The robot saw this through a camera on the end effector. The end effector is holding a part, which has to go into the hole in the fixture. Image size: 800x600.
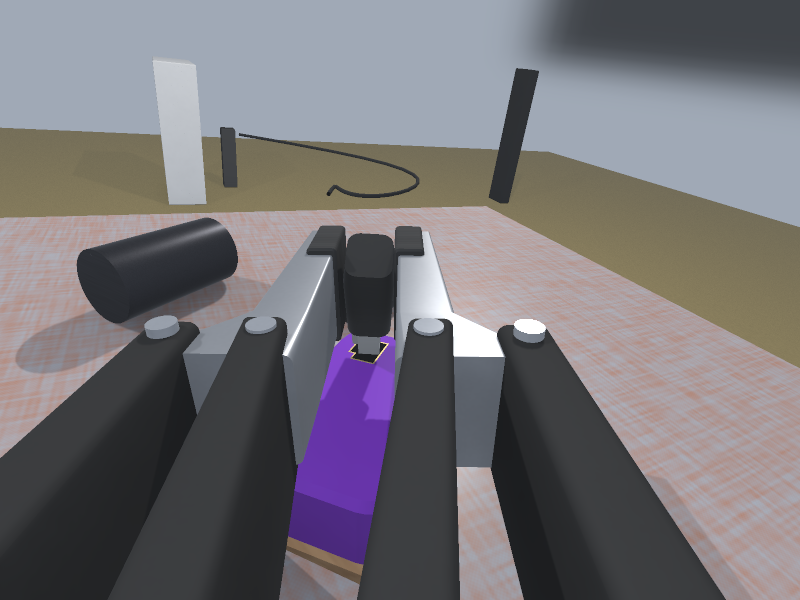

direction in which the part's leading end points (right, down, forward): [-0.05, 0.52, 0.85]
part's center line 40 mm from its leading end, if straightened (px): (371, 217)

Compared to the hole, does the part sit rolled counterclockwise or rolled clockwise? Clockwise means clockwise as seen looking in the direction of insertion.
counterclockwise

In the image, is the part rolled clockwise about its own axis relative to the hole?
no
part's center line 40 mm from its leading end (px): (369, 267)
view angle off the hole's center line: 57 degrees

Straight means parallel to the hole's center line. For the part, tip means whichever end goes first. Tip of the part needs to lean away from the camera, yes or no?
No

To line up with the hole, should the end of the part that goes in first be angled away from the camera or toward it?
toward
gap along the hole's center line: 4.8 mm

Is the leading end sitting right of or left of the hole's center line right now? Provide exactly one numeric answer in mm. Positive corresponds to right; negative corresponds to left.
0.0
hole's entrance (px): (369, 350)
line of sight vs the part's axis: 26 degrees
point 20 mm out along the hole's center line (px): (370, 296)
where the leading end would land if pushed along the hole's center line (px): (370, 350)
